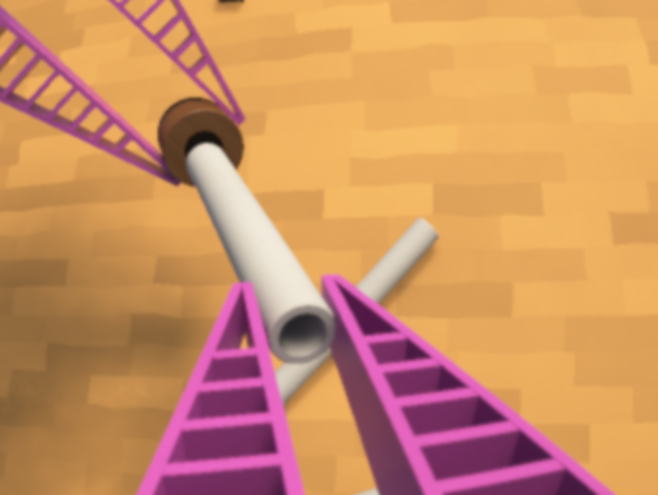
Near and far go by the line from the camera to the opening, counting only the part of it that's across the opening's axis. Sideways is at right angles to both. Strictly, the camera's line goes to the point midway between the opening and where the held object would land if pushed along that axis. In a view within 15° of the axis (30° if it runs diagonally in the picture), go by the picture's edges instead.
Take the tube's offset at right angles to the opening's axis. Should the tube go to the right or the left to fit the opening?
It should go to the right.
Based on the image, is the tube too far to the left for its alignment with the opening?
Yes
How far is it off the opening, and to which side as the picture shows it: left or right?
1.5 mm to the left
